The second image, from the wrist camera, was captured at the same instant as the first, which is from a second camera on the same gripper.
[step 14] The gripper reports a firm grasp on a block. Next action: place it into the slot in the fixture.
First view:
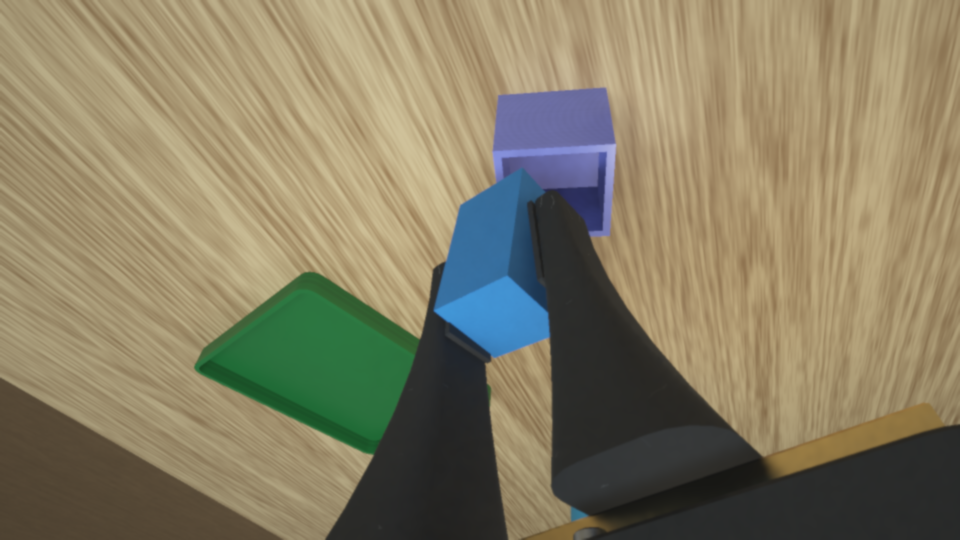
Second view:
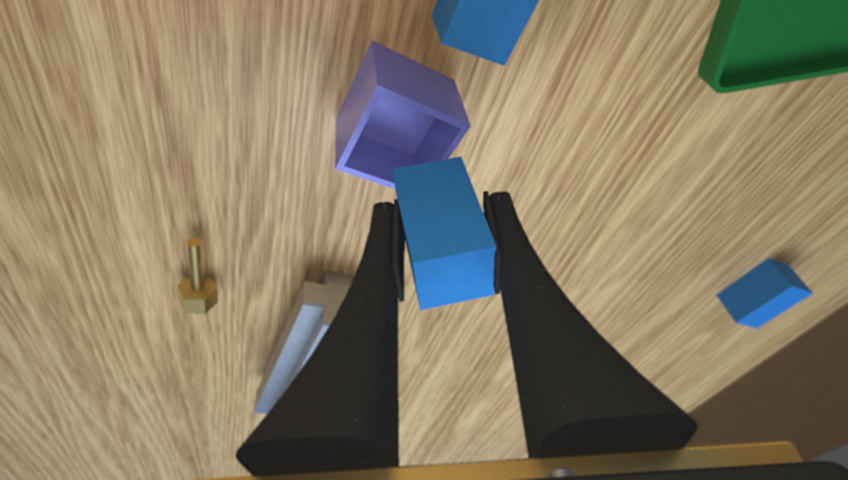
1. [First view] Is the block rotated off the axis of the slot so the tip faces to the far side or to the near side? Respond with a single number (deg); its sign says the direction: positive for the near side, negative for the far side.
0
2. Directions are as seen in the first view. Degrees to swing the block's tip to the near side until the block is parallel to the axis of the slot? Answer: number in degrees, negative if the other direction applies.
0
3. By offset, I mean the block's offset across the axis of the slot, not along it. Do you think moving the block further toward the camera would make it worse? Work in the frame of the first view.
Yes
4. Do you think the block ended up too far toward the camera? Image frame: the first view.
Yes
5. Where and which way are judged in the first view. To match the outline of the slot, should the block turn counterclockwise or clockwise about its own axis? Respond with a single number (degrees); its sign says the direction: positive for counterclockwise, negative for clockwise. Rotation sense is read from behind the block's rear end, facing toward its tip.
-34
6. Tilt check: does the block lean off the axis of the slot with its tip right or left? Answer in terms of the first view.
right
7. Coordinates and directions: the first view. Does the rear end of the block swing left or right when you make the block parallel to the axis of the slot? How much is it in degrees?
right, 4°
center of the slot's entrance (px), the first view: (554, 196)
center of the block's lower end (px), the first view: (515, 212)
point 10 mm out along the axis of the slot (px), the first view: (555, 218)
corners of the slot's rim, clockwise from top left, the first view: (501, 157), (607, 151), (602, 230), (509, 234)
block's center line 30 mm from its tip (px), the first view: (504, 292)
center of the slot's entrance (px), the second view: (401, 147)
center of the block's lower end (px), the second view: (429, 188)
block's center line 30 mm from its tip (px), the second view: (448, 256)
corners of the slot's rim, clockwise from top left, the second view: (380, 94), (461, 128), (419, 192), (343, 166)
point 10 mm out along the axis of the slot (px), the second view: (404, 165)
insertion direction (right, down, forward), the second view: [-0.13, -0.72, 0.69]
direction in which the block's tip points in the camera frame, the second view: [-0.18, -0.73, 0.66]
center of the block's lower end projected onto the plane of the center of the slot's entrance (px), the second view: (424, 167)
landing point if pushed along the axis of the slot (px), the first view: (516, 187)
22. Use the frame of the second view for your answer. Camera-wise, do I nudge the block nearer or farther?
nearer
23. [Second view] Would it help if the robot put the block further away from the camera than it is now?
No
